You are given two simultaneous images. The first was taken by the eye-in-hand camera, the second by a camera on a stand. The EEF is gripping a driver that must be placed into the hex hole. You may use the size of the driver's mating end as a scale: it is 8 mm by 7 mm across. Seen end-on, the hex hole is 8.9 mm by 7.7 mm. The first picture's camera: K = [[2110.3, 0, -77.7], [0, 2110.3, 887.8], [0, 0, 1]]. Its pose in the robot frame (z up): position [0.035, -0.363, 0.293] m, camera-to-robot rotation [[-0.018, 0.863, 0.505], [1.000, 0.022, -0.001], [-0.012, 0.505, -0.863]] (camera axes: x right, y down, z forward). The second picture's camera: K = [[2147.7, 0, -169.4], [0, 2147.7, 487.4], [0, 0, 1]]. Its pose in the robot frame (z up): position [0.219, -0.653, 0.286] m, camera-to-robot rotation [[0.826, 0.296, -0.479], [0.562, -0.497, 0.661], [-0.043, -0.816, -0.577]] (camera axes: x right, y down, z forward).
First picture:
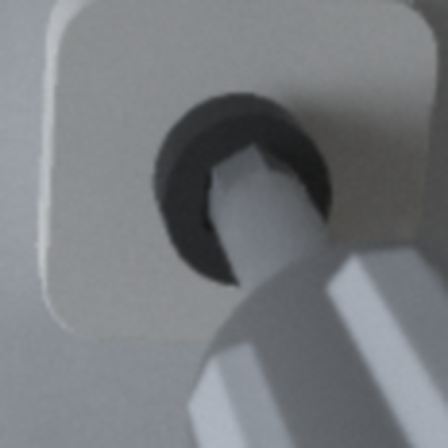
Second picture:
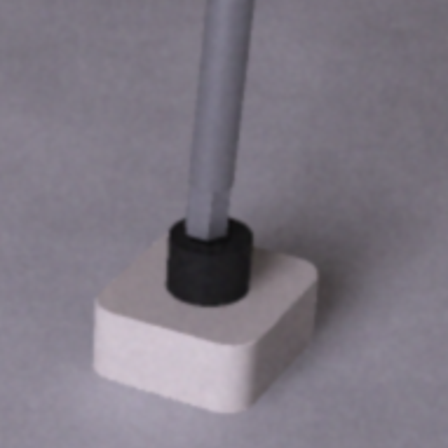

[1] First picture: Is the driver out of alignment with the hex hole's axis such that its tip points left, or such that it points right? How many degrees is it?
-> 0.7° left

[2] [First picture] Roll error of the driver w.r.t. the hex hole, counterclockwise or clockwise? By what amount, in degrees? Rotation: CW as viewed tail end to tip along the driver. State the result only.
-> 1.0° counterclockwise

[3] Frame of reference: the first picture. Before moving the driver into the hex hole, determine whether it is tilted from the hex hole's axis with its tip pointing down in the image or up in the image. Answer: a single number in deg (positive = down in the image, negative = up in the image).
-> -2.1

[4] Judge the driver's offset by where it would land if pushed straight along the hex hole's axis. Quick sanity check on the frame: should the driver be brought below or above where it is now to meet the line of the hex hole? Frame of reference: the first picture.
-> Below

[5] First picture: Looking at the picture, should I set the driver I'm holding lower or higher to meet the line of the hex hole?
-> lower

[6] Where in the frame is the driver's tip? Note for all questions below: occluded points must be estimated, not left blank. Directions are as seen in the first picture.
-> [249, 189]

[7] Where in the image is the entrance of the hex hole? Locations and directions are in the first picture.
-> [247, 202]

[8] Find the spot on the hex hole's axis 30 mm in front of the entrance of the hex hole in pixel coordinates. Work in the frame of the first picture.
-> [293, 288]

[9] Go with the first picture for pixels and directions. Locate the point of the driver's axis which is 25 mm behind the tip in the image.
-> [290, 270]

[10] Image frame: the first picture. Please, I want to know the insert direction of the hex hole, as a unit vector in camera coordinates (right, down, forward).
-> [0.01, -0.51, 0.86]

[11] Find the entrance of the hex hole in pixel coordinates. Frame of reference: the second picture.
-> [211, 234]

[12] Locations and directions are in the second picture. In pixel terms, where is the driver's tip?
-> [205, 231]

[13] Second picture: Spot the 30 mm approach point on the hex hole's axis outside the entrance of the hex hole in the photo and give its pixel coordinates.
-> [221, 80]

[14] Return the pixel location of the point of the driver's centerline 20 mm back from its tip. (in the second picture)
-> [216, 130]

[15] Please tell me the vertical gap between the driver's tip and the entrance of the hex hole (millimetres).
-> 0.3

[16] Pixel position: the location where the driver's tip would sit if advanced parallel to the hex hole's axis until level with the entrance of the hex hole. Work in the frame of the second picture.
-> [205, 232]

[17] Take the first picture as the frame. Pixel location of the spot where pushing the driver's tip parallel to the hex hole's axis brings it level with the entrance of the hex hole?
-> [249, 188]
